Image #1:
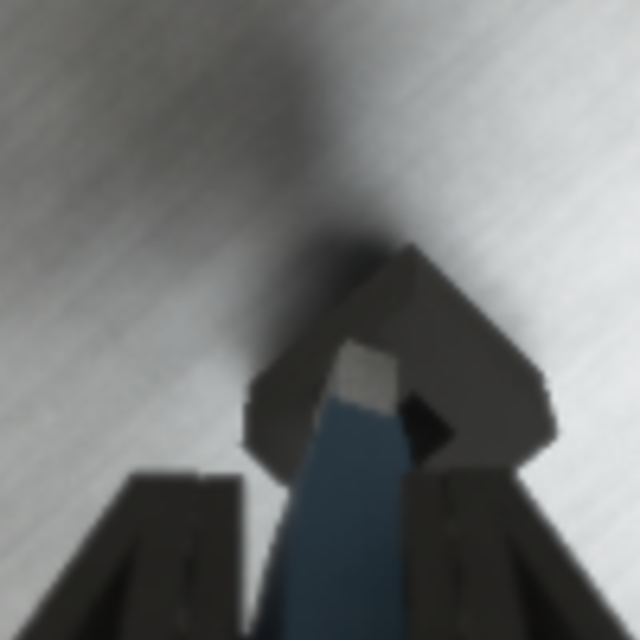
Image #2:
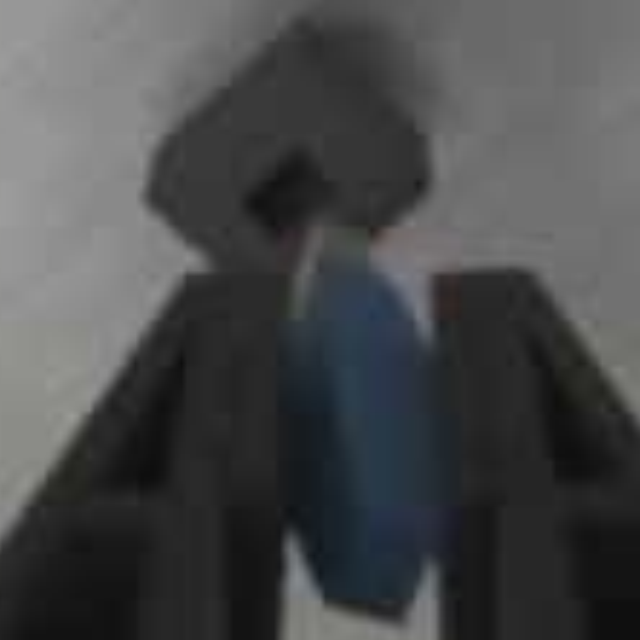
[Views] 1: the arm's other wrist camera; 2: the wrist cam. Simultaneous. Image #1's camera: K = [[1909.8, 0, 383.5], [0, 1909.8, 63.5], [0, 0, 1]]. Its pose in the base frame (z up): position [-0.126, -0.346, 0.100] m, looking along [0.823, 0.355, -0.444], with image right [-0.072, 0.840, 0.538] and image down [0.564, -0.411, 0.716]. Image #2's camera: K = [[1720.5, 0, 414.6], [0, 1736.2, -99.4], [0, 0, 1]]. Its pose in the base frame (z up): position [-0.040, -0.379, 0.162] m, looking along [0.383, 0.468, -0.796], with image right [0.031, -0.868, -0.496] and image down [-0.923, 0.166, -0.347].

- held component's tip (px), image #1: [357, 381]
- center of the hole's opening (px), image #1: [401, 442]
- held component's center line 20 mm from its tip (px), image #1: [332, 583]
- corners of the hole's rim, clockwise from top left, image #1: [344, 450], [413, 391], [458, 434], [389, 492]
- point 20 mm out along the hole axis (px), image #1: [416, 621]
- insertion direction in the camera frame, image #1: [-0.03, -0.29, 0.96]
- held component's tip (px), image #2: [328, 258]
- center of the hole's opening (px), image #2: [287, 196]
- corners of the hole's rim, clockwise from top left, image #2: [235, 203], [297, 148], [339, 189], [277, 243]
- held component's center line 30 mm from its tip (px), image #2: [367, 482]
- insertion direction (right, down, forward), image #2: [-0.03, -0.29, 0.96]
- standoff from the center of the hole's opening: 0.5 mm
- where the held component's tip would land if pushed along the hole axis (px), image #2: [328, 254]
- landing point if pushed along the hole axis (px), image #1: [356, 378]
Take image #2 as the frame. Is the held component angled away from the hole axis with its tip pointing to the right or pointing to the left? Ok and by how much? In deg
left, 4 degrees
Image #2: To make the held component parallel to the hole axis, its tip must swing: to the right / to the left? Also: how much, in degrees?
right, 4 degrees
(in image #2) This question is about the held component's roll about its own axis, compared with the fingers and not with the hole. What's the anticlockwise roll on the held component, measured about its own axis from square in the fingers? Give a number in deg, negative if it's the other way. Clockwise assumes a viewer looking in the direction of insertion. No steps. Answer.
-20
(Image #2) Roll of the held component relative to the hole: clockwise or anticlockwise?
anticlockwise
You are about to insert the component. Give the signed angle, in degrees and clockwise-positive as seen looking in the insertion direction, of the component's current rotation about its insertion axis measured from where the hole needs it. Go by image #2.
-27°
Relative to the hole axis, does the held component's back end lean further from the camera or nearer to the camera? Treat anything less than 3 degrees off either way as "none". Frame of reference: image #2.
nearer
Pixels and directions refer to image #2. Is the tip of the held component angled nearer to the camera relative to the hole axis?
no
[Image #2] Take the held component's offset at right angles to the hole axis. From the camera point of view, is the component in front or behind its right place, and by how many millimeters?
Behind, 4.3 mm
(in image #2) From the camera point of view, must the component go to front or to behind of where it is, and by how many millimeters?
To front, 4.3 mm
